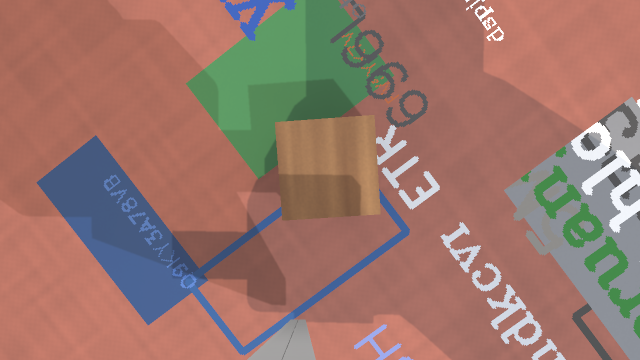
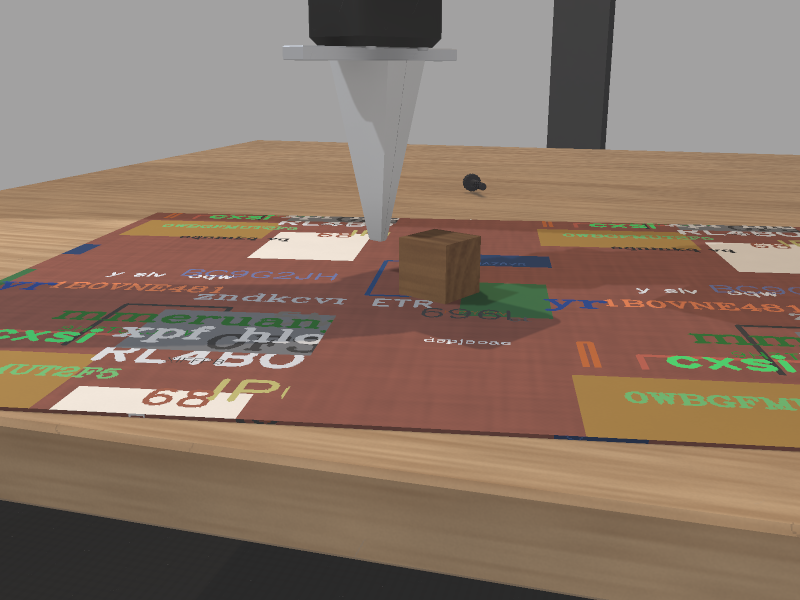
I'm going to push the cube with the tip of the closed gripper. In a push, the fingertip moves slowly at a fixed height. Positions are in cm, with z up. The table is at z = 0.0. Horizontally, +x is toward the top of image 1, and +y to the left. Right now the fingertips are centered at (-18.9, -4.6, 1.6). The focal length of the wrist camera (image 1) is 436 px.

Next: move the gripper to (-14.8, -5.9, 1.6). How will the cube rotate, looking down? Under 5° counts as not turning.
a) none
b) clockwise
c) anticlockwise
c

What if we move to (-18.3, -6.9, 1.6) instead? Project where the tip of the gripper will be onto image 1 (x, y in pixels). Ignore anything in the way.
(375, 315)

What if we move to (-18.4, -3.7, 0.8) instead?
(271, 305)

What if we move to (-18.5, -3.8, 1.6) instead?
(272, 320)
